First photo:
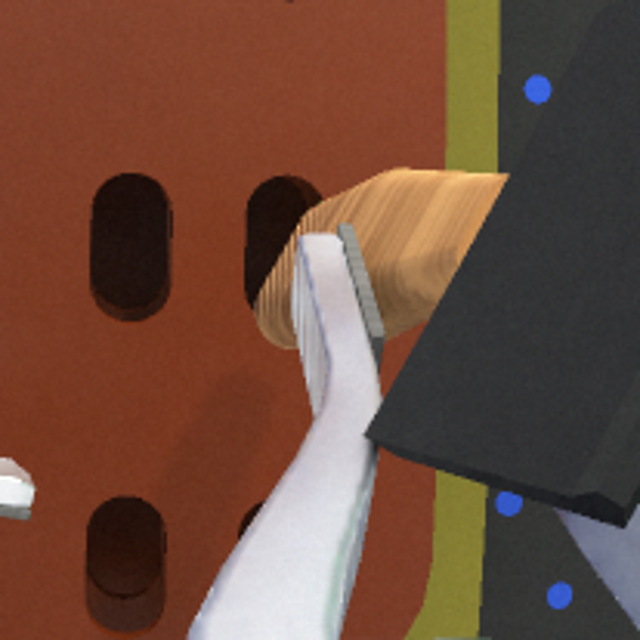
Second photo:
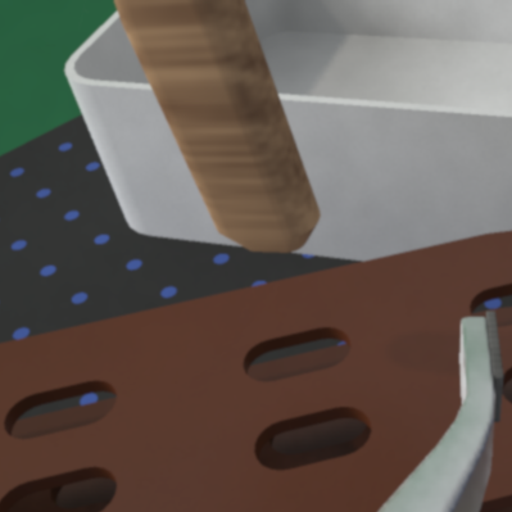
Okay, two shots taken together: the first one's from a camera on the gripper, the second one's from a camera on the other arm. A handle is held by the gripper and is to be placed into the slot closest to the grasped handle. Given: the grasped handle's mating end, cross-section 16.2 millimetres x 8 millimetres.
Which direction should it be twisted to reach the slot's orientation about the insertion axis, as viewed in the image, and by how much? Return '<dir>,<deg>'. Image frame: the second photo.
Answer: counterclockwise,30

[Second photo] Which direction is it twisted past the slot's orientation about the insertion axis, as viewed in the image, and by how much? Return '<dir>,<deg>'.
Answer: clockwise,30

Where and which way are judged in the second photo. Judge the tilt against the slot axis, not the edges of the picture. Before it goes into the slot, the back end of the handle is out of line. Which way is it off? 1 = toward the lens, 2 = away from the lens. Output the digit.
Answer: 2

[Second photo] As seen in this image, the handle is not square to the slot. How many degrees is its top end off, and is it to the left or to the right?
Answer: 6 degrees, to the left

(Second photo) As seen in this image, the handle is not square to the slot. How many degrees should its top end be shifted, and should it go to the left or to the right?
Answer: 6 degrees, to the right

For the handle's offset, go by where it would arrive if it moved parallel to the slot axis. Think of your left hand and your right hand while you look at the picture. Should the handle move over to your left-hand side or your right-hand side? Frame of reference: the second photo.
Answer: It should move over to the left-hand side.

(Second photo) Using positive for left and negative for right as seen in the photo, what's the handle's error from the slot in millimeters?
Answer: -2 mm

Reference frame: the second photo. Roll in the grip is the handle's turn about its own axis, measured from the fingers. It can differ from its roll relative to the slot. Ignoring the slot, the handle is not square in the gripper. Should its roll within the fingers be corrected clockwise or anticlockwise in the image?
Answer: Anticlockwise

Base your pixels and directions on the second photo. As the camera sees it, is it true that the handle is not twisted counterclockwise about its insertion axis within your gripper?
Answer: Yes

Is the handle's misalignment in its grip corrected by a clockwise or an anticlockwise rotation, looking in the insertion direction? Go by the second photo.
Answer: Anticlockwise
